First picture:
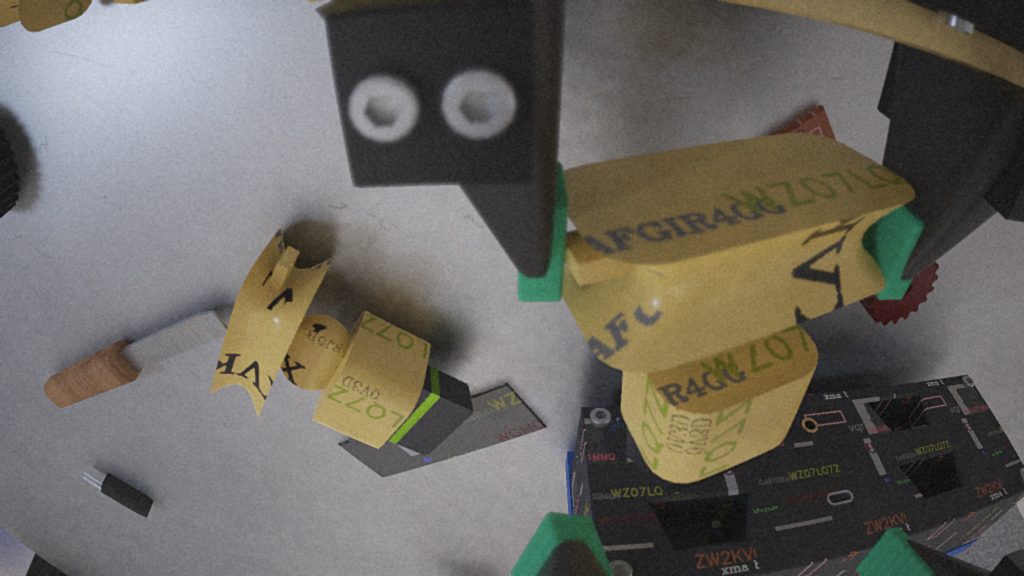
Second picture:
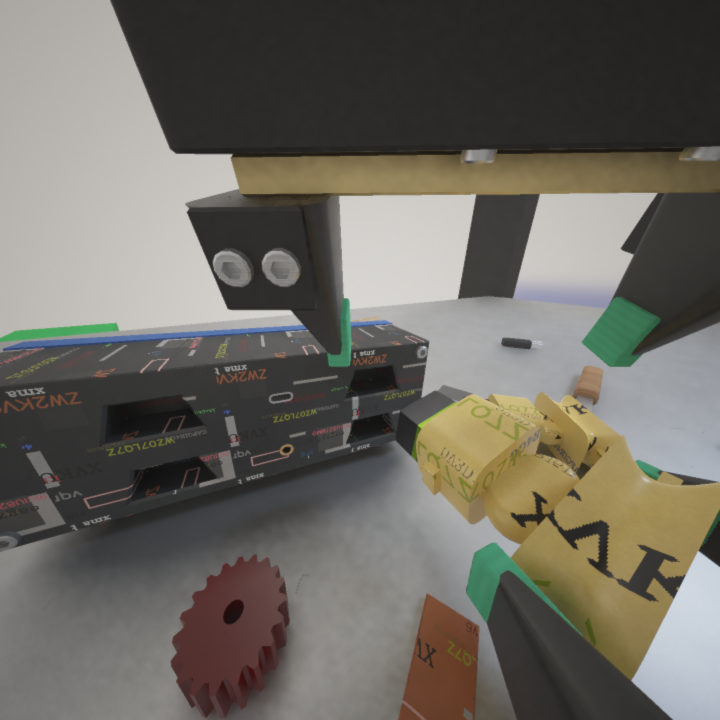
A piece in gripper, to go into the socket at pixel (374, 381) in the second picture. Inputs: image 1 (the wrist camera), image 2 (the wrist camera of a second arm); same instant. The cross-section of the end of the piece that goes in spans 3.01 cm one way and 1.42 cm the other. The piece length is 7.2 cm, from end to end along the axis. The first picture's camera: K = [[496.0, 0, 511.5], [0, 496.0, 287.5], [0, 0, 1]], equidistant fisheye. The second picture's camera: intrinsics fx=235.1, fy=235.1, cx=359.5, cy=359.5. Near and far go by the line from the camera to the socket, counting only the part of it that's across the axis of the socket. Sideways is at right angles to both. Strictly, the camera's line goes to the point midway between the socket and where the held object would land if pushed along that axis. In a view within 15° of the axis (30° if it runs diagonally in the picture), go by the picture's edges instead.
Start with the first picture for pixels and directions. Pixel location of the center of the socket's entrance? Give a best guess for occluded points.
[707, 519]
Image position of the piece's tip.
[692, 459]
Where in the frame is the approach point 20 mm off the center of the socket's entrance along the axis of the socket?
[730, 483]
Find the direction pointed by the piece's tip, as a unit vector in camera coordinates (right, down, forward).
[0.12, 0.79, 0.60]
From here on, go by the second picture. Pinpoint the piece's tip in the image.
[418, 411]
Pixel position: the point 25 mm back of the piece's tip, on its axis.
[465, 446]
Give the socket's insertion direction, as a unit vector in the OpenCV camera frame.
[-0.39, -0.35, 0.85]
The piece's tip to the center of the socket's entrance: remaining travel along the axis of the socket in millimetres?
24.9 mm
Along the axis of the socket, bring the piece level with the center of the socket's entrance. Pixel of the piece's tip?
[391, 387]
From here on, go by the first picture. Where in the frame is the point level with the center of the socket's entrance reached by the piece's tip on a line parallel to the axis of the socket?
[669, 507]
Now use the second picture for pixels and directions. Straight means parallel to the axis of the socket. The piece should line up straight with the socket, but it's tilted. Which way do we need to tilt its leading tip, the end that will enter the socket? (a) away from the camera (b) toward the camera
a
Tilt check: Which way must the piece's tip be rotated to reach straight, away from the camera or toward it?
The tip must be rotated 4° away from the camera.
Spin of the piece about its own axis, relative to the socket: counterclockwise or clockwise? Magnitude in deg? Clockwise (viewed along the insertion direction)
14° counterclockwise
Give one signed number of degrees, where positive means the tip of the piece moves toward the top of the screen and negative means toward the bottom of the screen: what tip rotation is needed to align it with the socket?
4
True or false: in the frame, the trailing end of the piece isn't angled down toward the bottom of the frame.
True
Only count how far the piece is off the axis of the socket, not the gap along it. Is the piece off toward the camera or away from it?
away
